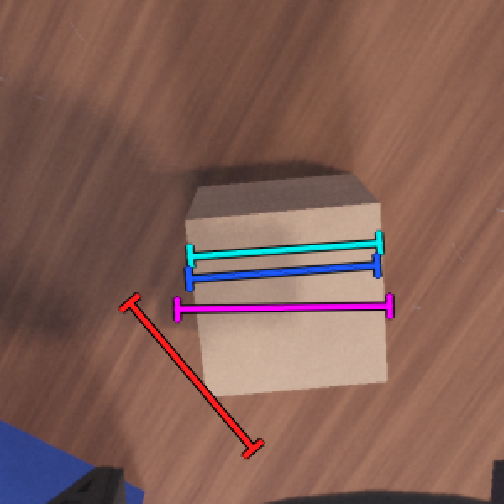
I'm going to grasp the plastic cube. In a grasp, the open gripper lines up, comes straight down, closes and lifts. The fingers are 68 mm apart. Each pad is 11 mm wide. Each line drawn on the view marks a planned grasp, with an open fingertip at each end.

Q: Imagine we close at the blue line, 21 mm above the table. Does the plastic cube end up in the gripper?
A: Yes.
